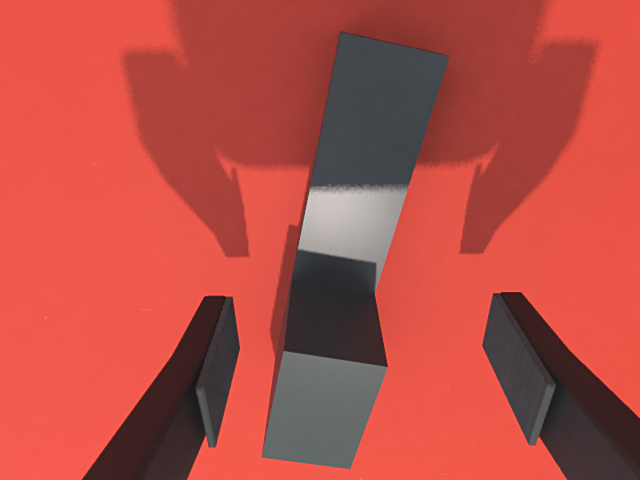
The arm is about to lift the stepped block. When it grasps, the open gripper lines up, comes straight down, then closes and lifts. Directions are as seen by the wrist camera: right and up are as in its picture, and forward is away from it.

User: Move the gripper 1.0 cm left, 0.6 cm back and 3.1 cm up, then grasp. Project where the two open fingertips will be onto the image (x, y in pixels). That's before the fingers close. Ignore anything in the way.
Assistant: (199, 217) and (461, 213)

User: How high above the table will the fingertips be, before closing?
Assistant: 2.5 cm

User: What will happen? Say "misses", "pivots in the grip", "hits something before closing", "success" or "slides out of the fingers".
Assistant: misses

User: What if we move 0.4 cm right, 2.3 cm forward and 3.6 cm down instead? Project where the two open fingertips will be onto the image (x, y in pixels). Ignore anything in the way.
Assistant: (261, 410) and (472, 409)

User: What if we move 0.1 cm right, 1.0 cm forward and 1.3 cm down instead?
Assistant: (247, 357) and (478, 355)

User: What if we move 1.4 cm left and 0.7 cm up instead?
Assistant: (191, 298) and (441, 294)
